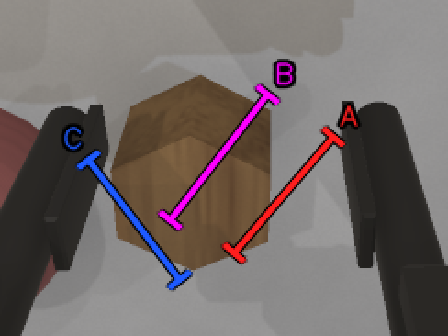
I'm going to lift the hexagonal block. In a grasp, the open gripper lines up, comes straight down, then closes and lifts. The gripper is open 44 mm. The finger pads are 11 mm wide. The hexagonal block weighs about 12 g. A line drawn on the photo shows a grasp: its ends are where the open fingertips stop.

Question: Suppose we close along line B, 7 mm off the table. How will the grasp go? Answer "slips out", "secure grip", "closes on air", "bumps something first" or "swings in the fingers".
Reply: secure grip
